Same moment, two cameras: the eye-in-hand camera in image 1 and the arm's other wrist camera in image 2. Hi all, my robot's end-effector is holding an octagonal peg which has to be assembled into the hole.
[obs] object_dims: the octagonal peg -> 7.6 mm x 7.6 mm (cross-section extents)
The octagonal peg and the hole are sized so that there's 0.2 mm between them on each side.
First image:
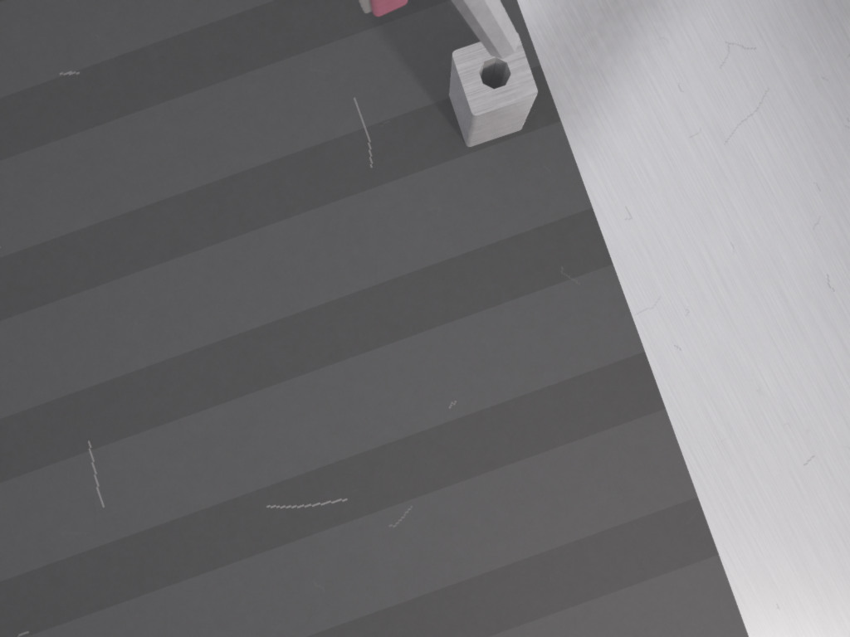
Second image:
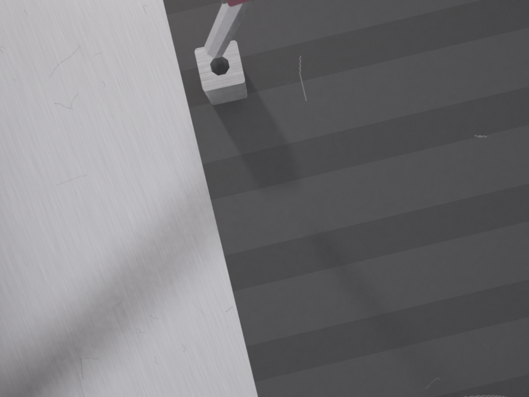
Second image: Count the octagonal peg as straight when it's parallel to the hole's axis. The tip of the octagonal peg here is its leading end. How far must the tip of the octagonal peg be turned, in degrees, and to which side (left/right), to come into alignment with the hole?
17 degrees, right
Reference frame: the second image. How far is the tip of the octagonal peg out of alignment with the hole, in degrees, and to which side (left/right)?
17 degrees, left
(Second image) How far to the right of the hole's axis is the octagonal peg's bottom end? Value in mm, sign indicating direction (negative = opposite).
0
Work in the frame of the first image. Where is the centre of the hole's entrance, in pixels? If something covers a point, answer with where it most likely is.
(495, 73)
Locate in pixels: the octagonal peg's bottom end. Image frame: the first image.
(502, 41)
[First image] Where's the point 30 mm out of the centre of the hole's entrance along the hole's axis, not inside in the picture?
(507, 24)
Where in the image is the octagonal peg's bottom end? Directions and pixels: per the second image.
(214, 48)
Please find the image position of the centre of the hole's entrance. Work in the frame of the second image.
(219, 65)
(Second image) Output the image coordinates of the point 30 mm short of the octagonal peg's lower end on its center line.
(232, 12)
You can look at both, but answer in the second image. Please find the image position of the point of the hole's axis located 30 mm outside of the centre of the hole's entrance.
(211, 42)
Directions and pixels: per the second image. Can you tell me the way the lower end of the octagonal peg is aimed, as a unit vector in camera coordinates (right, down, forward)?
[-0.29, 0.05, 0.96]
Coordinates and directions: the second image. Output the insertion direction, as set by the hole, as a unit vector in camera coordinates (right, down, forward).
[0.00, -0.02, 1.00]
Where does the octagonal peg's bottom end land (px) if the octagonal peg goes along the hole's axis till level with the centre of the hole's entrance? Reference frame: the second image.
(220, 64)
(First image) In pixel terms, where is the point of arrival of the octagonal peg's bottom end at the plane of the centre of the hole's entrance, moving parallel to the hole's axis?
(494, 75)
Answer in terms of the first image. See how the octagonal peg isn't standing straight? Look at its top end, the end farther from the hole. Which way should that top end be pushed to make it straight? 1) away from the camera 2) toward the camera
1
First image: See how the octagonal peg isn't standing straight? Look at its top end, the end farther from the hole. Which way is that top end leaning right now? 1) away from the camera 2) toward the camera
2
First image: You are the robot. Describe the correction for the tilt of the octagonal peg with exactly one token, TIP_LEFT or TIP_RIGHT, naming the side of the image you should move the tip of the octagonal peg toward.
TIP_LEFT
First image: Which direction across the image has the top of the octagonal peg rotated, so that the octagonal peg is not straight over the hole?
Left
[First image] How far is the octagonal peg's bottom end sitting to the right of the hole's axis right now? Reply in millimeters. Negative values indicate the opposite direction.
0
